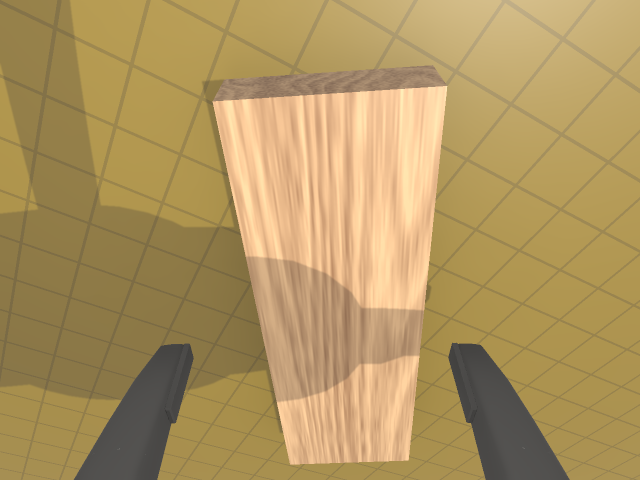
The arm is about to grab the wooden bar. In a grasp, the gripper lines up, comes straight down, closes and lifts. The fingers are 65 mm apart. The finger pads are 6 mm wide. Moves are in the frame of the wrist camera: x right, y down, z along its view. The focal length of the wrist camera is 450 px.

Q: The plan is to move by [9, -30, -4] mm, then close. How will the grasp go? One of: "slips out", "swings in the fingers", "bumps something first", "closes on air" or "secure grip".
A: secure grip

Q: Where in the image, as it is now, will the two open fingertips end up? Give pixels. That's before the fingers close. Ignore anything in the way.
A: [223, 230] and [490, 229]

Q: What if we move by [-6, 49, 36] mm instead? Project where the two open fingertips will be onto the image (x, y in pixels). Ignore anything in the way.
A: [203, 471] and [399, 470]
